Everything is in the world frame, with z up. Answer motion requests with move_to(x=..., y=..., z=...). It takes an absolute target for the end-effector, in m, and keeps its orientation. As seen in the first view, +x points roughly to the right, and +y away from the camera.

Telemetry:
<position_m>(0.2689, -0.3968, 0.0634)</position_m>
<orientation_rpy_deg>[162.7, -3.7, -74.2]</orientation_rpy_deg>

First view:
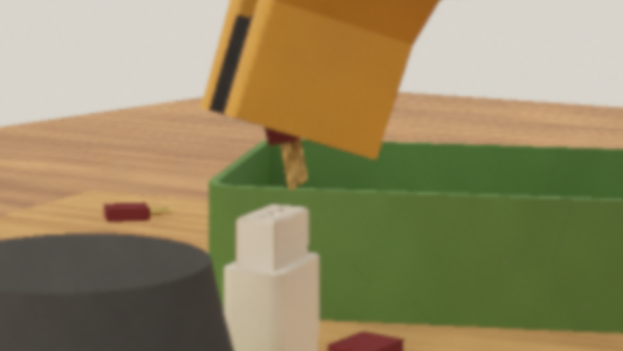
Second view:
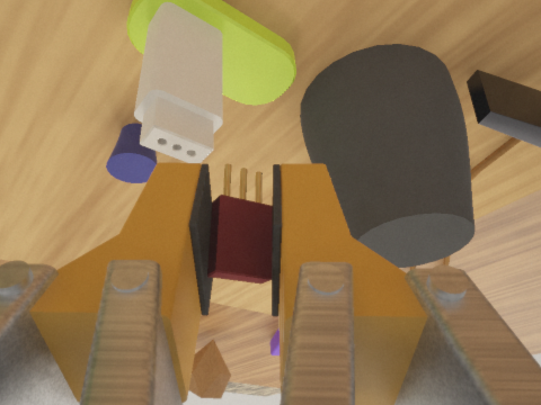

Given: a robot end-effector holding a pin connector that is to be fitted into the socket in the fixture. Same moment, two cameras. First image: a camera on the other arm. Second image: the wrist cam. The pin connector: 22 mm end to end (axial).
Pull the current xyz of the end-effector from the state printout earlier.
(0.2689, -0.3968, 0.0634)
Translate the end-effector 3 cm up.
move_to(x=0.2689, y=-0.3968, z=0.0934)
